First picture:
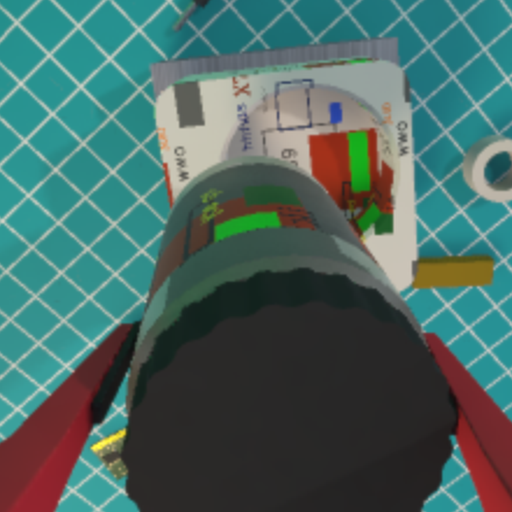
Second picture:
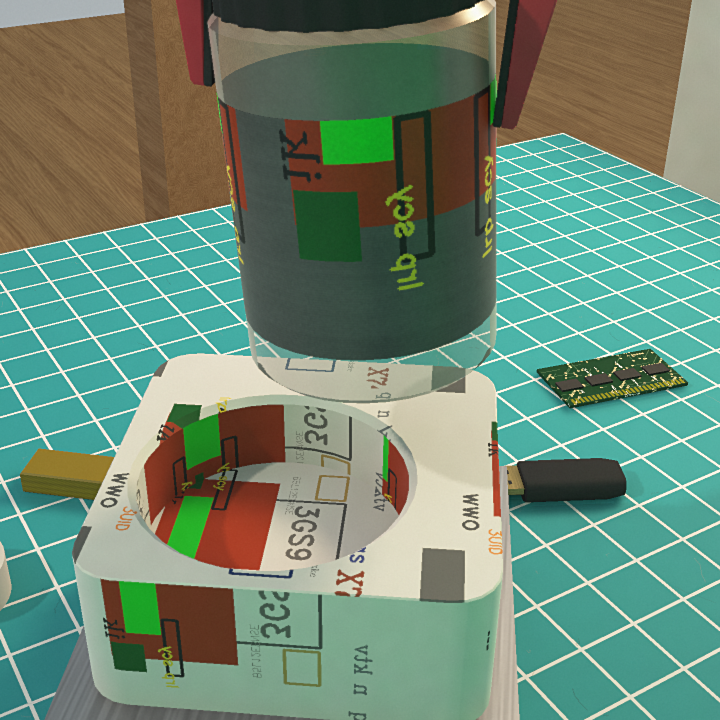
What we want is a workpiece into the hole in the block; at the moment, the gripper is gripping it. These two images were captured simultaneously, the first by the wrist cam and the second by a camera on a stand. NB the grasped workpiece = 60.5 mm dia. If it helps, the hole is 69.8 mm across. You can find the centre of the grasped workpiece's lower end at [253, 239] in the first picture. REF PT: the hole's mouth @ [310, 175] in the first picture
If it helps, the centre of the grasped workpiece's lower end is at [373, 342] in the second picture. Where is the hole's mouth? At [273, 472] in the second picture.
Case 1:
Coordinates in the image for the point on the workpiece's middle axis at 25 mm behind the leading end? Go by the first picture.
[259, 271]
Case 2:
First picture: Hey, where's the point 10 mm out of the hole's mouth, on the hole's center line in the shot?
[312, 182]
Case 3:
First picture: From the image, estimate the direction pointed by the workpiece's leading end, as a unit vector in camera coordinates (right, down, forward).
[-0.13, -0.25, 0.96]
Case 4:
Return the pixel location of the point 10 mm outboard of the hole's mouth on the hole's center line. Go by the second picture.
[272, 440]
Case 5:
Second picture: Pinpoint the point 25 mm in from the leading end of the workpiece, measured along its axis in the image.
[367, 249]
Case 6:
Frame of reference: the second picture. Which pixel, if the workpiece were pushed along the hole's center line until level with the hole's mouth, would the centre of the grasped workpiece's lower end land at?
[371, 453]
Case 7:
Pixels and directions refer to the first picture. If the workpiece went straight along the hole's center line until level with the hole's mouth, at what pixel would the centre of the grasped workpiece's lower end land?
[253, 208]
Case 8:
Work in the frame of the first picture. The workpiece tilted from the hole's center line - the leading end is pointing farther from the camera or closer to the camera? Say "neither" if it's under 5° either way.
neither
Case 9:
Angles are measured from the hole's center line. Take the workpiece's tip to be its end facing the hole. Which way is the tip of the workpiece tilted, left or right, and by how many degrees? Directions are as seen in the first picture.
Left, 4 degrees
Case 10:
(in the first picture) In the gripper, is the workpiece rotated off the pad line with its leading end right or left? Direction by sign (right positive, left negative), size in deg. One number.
-8
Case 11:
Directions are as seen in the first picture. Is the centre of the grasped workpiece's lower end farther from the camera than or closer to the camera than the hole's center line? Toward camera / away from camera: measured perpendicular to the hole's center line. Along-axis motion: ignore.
farther
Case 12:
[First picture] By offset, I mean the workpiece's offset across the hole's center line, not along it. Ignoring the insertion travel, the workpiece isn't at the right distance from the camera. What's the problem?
It's too far from the camera.
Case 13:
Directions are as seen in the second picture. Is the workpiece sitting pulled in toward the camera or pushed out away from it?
Pushed out away from the camera, 7.9 mm.
